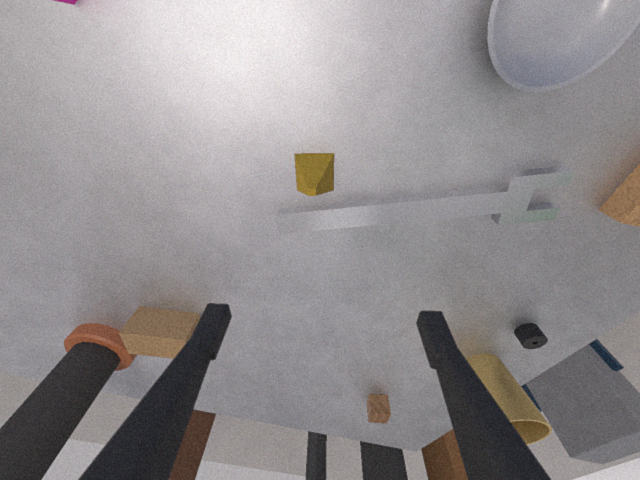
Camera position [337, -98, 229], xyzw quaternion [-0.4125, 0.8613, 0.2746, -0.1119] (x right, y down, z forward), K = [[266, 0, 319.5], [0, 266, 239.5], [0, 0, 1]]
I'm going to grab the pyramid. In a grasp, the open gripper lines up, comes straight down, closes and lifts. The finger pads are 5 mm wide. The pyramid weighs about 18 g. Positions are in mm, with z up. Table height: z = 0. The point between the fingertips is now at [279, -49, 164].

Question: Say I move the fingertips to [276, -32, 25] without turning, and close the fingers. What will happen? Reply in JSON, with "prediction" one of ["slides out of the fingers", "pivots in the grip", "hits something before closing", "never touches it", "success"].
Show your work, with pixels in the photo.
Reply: Open fingertips: [272, 188] and [354, 190]
Their height above the table: 25 mm
Way in: clear.
The fingers overlap it by 17 mm from their tips.
Width at the pads: 16 mm
Once gripped, the pads press on it about 20° from head-on.
Weight: about 18 g
Center of mass: [314, 177], 5 mm horizontally from the middle of where it's gripped
The pads can hold that.
Answer: {"prediction": "success"}

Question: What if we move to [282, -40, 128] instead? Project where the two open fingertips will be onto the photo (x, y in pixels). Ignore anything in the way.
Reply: [235, 255] and [376, 260]

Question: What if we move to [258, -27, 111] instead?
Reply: [261, 274] and [375, 278]

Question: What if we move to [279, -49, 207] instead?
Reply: [174, 453] and [467, 466]

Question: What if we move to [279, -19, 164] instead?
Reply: [184, 339] and [351, 345]
